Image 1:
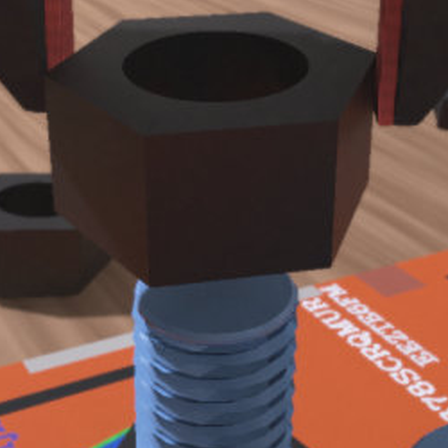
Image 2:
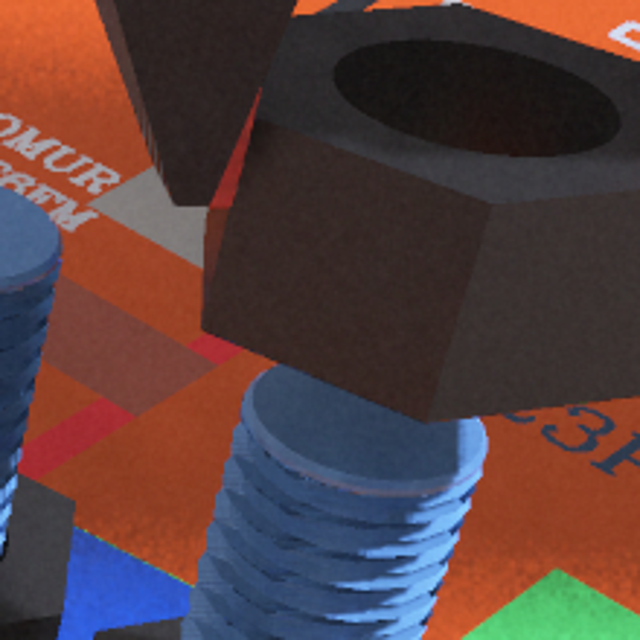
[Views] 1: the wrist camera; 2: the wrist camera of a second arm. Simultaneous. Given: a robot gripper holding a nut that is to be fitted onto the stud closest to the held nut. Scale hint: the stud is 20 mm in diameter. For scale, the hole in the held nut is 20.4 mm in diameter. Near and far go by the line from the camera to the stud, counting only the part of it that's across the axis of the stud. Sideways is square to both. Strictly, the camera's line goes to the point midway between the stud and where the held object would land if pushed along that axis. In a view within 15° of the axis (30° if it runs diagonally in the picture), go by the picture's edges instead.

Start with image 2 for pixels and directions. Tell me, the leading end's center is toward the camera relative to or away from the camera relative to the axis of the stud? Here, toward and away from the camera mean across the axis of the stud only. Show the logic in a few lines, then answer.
Image 2: leading end at [413, 308], stud at [366, 415]
Image 1: leading end at [216, 197], stud at [216, 286]
Let g be the gap along the axis, d the offset away from image 2's camera, and s the offset to the right in image 2
s ≈ 0.9 mm
In image 2 it looks 8.6 mm out along the axis: 0.86 g + 0.51 d = 8.6
In image 1 it looks 10.0 mm out along the axis: 0.84 g - 0.47 d + 0.28 s = 10.0
Solving: g = 10.8 mm, d = -1.4 mm
Answer: Toward

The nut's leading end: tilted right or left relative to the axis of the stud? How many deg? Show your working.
Leading end at [413, 308]
10 mm back along its center line: [449, 186]
If it were straight, that would be at [450, 189]
The difference has a component of 2.3 px left
At about 14.0 px/mm, that's 2.3 / 14.0 = 0.2 mm
Its tail end leans asin(0.2 / 10) = 1° that way, so its leading end points right
Answer: 1 deg right

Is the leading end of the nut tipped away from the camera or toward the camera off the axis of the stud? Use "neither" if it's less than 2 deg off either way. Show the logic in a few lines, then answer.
If it were straight, the nut would be seen about 62° from end-on
It's seen about 65° from end-on
Its tail end leans 65 - 62 = 3° away from the camera, so its leading end points toward the camera
Answer: Toward

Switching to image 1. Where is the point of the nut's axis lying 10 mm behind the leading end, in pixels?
[216, 120]

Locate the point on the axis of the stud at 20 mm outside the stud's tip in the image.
[217, 131]

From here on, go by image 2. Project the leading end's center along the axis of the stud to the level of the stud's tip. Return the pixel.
[375, 428]

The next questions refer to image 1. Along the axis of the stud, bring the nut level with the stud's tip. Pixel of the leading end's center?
[215, 278]
